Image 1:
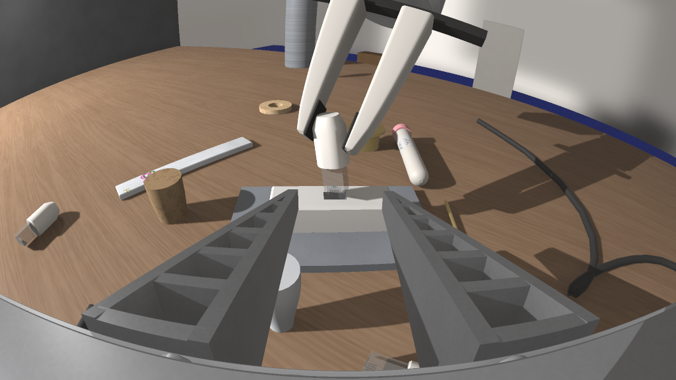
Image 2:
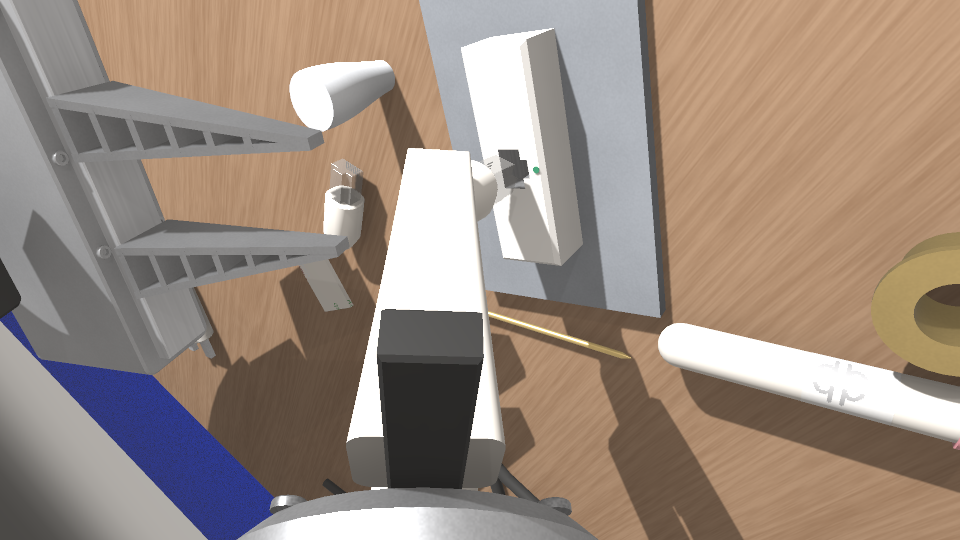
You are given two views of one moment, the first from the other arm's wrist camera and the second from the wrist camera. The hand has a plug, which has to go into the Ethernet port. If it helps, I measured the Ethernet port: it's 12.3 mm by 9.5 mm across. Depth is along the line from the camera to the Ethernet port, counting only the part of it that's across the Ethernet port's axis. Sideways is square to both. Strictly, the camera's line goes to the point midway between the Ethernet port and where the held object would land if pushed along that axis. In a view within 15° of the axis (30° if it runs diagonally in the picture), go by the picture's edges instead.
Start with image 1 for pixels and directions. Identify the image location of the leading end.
(336, 189)

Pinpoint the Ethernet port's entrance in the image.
(334, 195)

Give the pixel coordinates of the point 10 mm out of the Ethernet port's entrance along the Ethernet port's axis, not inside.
(335, 180)

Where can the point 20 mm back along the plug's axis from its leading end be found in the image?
(332, 155)

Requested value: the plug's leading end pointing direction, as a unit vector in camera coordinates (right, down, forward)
[0.10, 0.87, 0.47]

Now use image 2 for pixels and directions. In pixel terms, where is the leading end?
(499, 177)

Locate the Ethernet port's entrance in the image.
(511, 169)

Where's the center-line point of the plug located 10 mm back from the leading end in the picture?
(482, 185)

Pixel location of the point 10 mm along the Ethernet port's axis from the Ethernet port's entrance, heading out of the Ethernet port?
(493, 181)

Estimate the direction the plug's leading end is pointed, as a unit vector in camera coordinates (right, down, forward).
[0.49, -0.35, 0.80]

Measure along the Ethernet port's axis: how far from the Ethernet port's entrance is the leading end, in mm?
5 mm

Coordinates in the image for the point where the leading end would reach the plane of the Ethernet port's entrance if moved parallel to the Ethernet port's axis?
(508, 171)

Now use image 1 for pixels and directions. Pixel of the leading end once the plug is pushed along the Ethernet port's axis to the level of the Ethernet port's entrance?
(336, 197)

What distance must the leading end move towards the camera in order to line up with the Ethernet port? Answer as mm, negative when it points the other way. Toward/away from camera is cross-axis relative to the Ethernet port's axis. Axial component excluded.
-1

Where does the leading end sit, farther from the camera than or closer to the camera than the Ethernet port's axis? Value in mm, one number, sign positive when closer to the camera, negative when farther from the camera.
1

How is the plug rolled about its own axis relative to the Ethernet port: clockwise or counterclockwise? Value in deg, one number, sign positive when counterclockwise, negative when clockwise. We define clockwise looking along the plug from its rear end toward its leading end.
-26

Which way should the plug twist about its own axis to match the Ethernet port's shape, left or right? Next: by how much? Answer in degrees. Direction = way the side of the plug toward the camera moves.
26° right

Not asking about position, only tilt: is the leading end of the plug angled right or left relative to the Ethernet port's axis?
right

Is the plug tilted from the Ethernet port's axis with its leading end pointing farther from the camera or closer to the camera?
closer

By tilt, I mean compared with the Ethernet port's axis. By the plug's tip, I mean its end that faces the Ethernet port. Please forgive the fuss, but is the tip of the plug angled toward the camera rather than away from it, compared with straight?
Yes

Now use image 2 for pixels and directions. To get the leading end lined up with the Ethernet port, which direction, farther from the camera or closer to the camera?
closer

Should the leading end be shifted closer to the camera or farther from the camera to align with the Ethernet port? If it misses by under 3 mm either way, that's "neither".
neither
